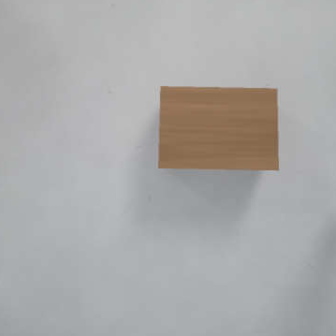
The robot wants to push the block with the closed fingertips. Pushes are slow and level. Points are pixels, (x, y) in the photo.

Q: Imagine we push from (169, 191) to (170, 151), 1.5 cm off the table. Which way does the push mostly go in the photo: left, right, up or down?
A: up

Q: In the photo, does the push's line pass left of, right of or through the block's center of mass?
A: Left of it

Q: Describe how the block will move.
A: It slides, and turns clockwise by about 20° (seen from above).
